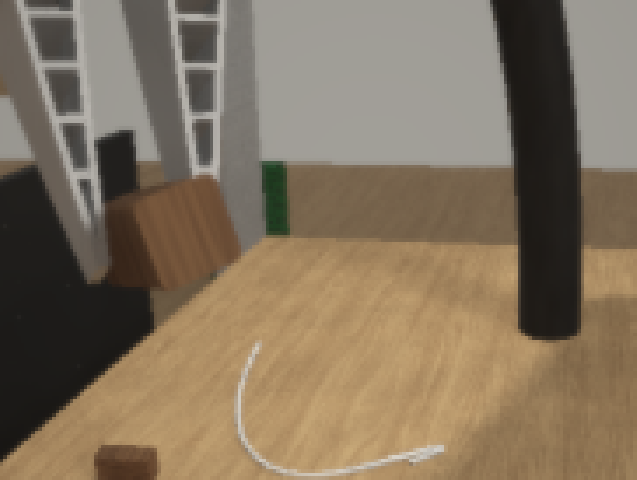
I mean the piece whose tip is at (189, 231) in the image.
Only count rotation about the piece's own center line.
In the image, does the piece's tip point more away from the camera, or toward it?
toward
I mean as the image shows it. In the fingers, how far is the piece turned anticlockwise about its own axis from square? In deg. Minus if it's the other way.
18
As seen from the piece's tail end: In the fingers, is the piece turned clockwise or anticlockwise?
clockwise
